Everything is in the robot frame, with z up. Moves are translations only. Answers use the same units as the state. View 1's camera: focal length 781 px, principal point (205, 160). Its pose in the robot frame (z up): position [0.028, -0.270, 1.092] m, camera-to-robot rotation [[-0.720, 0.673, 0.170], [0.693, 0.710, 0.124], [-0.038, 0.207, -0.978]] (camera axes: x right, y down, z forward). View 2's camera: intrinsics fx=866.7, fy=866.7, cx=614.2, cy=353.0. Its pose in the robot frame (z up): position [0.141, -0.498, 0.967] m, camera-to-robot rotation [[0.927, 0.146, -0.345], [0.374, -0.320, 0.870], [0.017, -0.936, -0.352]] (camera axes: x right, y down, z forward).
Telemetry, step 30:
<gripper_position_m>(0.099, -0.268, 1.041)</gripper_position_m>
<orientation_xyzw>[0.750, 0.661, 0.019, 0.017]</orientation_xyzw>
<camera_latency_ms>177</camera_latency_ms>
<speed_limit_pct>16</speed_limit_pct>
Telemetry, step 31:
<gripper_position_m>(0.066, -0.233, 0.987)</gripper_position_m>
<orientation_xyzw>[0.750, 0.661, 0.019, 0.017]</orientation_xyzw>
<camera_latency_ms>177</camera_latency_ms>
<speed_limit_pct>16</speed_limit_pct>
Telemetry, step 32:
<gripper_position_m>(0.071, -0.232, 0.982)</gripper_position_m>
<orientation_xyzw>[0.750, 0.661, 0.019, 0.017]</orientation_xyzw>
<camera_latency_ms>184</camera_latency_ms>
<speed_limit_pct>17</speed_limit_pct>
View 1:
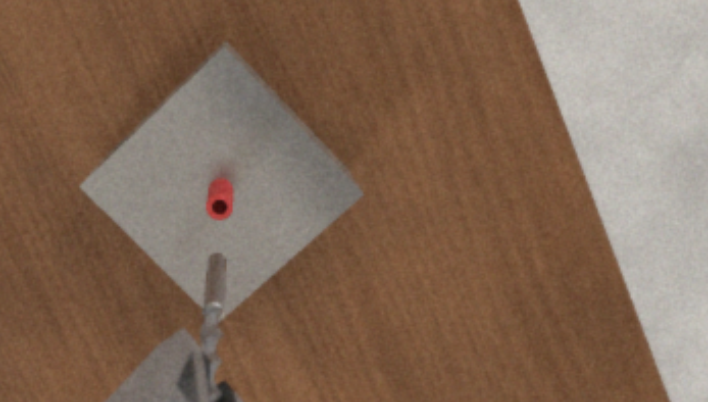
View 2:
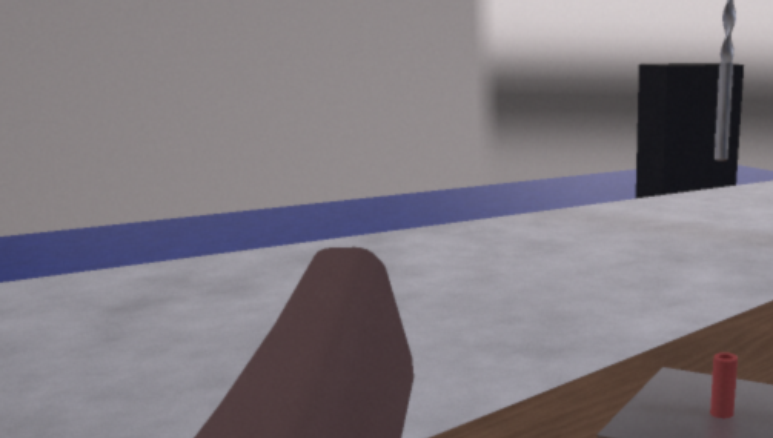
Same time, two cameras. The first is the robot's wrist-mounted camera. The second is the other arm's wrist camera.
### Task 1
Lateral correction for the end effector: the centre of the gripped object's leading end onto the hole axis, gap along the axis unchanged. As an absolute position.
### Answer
(0.076, -0.228, 0.982)
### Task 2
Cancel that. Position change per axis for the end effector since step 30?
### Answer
(-0.028, 0.036, -0.059)
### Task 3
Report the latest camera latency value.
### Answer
184 ms
